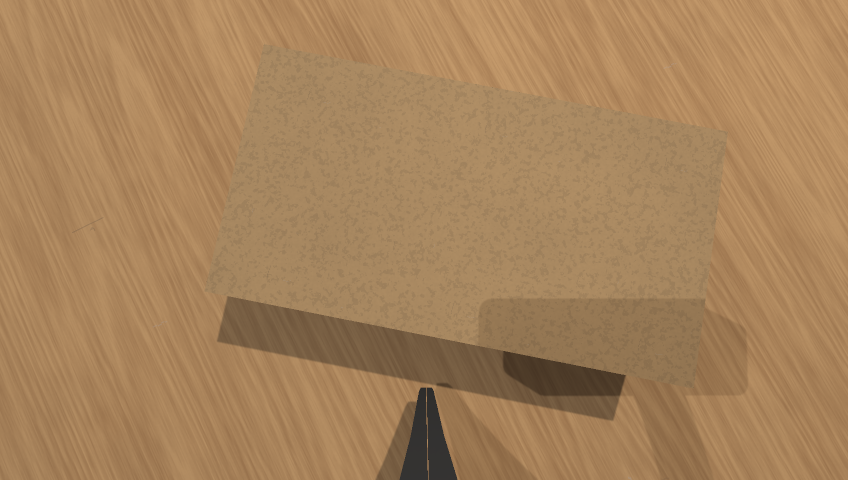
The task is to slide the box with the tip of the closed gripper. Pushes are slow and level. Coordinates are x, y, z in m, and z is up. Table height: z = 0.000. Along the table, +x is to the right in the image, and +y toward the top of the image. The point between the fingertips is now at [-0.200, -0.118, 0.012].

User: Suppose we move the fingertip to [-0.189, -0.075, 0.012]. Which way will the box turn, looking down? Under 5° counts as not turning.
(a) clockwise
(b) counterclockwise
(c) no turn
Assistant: c

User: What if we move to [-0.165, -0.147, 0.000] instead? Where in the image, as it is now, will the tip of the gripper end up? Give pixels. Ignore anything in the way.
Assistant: [525, 463]

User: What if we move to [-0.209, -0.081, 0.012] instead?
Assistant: [398, 275]

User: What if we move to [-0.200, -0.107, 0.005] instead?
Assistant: [424, 350]
